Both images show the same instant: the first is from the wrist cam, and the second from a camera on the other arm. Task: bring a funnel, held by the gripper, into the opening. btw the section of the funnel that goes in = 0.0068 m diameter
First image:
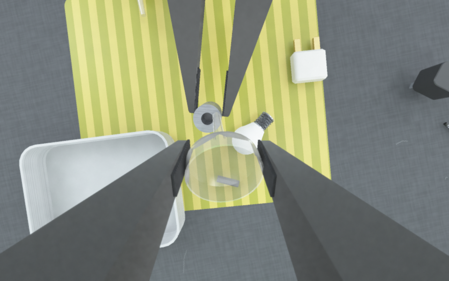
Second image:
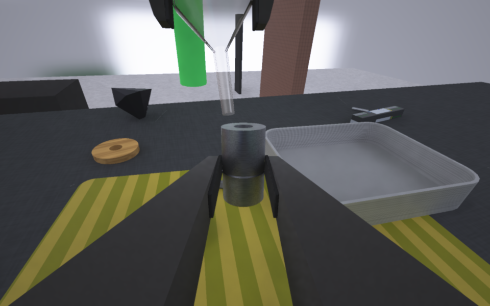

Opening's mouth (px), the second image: [243, 126]

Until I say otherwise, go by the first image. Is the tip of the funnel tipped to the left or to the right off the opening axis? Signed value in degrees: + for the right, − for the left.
-6
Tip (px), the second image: [228, 114]
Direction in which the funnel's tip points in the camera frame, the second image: [0.13, 0.99, -0.01]
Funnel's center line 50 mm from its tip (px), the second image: [214, 3]
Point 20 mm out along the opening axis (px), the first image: [204, 123]
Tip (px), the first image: [216, 115]

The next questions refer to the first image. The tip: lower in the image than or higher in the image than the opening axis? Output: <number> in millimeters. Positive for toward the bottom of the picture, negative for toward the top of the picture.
-3

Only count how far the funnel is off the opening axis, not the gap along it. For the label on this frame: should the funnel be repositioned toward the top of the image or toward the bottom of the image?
Bottom
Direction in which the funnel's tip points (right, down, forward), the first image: [-0.09, -0.58, 0.81]
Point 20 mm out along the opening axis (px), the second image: [243, 81]
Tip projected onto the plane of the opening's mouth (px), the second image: [228, 127]
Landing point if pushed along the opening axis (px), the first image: [216, 114]

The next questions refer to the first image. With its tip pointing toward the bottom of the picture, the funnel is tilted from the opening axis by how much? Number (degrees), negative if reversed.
-20

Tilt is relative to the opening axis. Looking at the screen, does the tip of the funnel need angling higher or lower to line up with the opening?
Lower
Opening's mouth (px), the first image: [207, 118]
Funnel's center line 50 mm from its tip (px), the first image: [222, 161]
